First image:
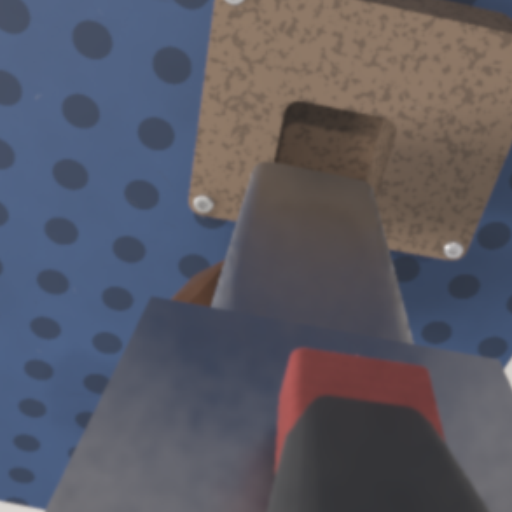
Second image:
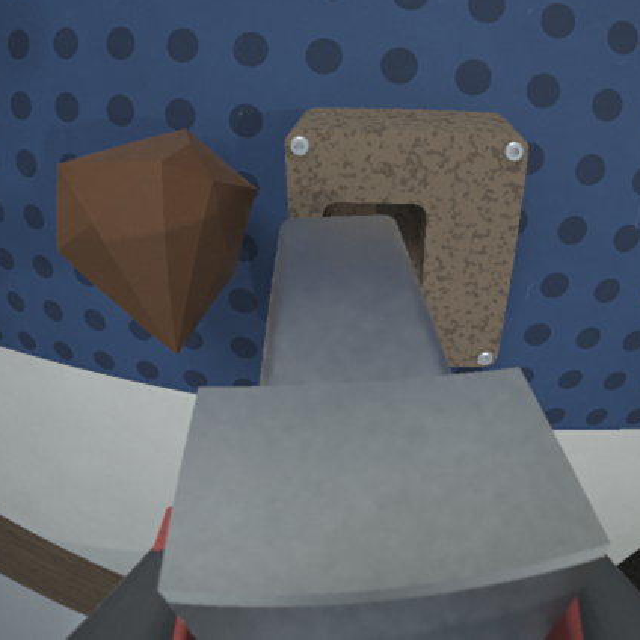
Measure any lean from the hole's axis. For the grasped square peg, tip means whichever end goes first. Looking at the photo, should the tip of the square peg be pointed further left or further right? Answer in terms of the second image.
It should be pointed further right.
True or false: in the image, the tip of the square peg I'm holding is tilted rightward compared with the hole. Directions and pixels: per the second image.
False
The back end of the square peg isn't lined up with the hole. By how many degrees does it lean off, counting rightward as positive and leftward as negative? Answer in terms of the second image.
+8°
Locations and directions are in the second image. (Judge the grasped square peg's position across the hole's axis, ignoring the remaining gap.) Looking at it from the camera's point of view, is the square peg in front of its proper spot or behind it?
front
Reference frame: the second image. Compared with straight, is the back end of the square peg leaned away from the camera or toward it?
Toward the camera
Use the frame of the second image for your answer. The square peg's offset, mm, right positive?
-11 mm
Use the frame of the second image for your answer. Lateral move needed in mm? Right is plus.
11 mm
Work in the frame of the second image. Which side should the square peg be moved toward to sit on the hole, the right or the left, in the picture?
right
